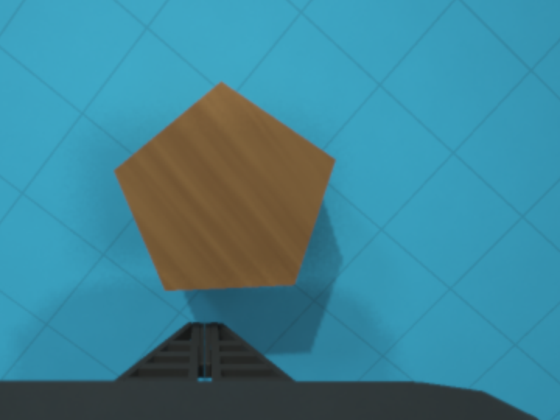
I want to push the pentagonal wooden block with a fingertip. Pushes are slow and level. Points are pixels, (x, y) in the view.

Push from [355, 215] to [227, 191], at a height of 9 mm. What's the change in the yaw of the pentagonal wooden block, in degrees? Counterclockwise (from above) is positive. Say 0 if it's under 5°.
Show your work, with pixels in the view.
In the view, it goes mostly left.
The center of mass is at [223, 191].
The push's line passes through the center of mass.
Pushing left, through the center of mass, slides it with almost no turn.
Answer: 0
